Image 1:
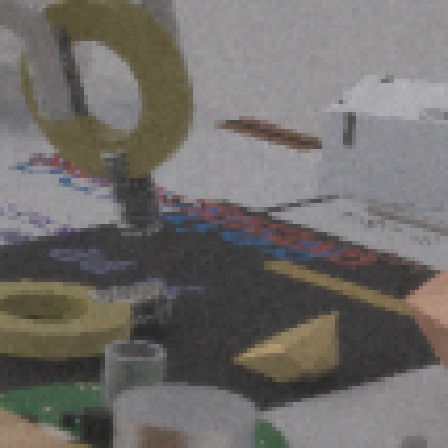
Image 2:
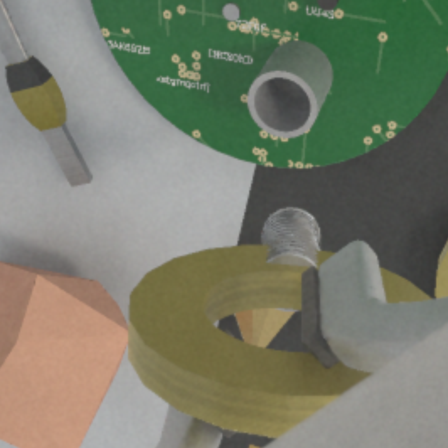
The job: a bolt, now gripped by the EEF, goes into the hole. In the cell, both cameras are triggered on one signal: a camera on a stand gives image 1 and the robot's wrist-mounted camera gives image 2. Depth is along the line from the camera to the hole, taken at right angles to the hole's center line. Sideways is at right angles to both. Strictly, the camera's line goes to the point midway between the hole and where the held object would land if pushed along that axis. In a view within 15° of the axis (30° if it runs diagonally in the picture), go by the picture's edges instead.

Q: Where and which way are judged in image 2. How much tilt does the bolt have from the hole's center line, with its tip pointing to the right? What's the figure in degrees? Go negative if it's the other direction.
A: -7
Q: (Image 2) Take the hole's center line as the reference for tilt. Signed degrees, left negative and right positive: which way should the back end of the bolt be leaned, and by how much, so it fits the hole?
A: -7°
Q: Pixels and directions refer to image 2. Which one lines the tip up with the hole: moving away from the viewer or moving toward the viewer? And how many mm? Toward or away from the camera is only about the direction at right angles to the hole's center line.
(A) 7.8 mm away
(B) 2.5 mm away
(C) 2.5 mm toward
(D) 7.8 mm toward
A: D
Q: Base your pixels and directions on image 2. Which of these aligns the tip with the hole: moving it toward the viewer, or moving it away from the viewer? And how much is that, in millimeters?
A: Toward, 7.8 mm
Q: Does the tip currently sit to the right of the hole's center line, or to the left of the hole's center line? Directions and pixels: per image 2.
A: Right
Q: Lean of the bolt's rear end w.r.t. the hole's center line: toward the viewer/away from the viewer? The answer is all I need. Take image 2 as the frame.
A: Toward
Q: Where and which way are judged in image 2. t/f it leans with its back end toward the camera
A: true
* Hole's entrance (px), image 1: (135, 350)
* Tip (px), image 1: (142, 228)
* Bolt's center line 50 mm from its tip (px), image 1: (86, 11)
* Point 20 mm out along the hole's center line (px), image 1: (141, 262)
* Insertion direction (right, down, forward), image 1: [-0.05, 0.94, 0.32]
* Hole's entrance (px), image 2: (282, 105)
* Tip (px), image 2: (291, 233)
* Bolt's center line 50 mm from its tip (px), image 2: (286, 398)
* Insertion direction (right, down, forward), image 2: [0.19, -0.61, 0.77]
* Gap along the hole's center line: 23.6 mm
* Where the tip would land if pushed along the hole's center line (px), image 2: (319, 165)
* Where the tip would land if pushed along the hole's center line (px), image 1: (135, 331)
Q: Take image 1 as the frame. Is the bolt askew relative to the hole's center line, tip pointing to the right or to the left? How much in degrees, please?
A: Right, 17 degrees
